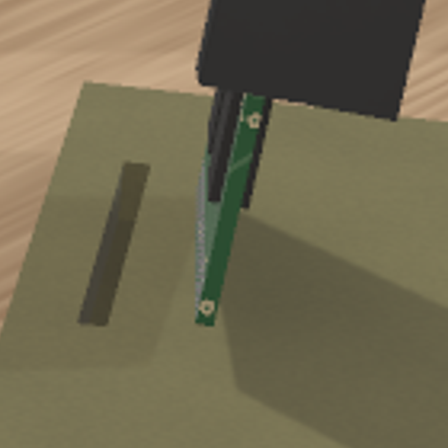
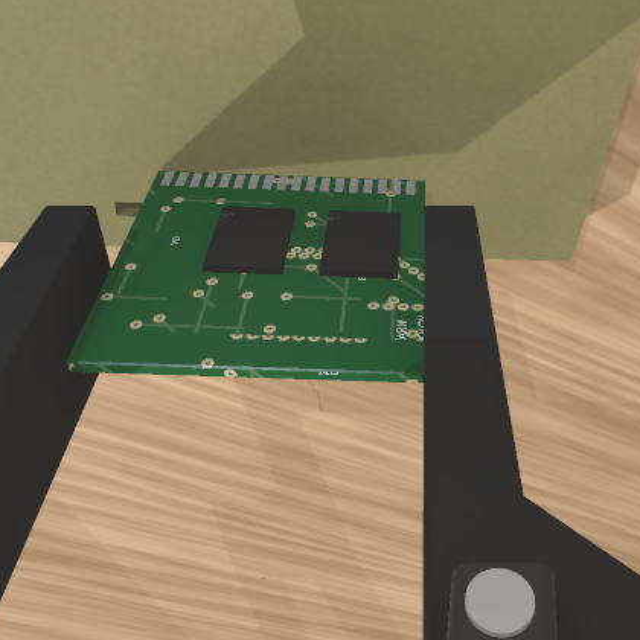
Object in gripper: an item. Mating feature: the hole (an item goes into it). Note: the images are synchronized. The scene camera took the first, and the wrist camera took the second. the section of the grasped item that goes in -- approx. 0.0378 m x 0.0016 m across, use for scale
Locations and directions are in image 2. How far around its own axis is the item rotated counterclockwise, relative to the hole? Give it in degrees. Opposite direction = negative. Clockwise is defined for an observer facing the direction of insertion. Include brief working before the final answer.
Across its leading end, its midline runs from (159, 174) to (424, 184)
Matched to the hole, that would run from (158, 166) to (423, 192)
So it's rolled about 4° counterclockwise
=> 4

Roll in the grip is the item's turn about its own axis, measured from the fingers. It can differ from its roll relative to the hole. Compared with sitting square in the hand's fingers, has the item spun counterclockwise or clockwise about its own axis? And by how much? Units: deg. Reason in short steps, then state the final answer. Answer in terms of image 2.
Across its leading end, its midline runs from (159, 174) to (424, 184)
Square in the fingers, that would run from (160, 179) to (424, 179)
So it's rolled about 3° clockwise
=> clockwise, 3 degrees

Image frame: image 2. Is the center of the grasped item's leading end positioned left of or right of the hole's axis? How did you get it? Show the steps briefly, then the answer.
Leading end at (292, 179), hole at (250, 214)
Gap along the axis ≈ 1.8 mm
Pushed straight in, it lands at (293, 171)
Its miss has a component of 39.3 px right
Scale that way ≈ 6.9 px/mm
Offset = 39.3 / 6.9 = 5.7 mm
=> right

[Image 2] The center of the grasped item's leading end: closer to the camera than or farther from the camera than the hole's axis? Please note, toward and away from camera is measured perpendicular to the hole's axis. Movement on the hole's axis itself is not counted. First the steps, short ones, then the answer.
Image 2: leading end at (292, 179), hole at (250, 214)
Image 1: leading end at (204, 257), hole at (115, 240)
Let g be the gap along the axis, d the offset away from image 2's camera, and s the offset to the right in image 2
s ≈ 5.7 mm
In image 2 it looks -5.5 mm out along the axis: 0.66 g + 0.75 d - 0.02 s = -5.5
In image 1 it looks -0.9 mm out along the axis: 0.92 g + 0.05 d - 0.39 s = -0.9
Solving: g = 1.9 mm, d = -8.9 mm
=> closer

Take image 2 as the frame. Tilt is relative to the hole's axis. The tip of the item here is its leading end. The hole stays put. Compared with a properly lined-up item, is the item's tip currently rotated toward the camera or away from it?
The tip is rotated 6° away from the camera.

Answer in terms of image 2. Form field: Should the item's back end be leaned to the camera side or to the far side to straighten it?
The back end should be leaned 6° to the far side.

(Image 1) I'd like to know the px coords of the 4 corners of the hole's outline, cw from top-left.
(123, 161), (151, 164), (106, 326), (76, 323)

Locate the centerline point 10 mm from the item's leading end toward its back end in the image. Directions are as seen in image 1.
(227, 153)

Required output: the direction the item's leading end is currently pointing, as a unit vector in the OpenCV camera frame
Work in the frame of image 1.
[-0.22, 0.96, 0.16]

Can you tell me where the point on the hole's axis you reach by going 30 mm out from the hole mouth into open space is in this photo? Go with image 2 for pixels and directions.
(233, 373)

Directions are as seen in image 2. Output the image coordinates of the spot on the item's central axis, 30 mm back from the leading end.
(259, 319)

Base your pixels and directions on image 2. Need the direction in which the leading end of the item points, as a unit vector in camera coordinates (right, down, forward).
[0.00, -0.56, 0.83]

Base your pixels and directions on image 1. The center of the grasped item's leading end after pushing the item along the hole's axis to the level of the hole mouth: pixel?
(202, 276)

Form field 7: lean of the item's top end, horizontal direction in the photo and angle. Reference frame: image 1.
Right, 7°

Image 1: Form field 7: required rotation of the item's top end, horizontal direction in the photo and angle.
Left, 7°

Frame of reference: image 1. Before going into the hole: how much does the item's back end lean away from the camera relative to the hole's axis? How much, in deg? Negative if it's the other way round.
5

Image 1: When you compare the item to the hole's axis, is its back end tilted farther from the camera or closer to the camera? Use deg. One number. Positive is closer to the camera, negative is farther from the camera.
-5
